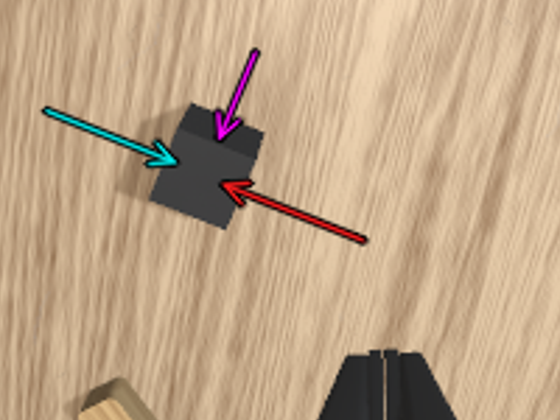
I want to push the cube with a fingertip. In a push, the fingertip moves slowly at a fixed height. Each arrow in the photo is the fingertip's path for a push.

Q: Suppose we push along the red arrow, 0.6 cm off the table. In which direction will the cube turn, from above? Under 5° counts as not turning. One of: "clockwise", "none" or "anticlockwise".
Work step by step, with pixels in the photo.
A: The push goes from (363, 240) to (224, 185).
In the photo, it goes mostly left.
The center of mass is at (208, 165). Projected to the push's height, it's at (211, 156).
The push's line passes below the center of mass.
Pushing left, below the center of mass, turns it clockwise.
Answer: clockwise
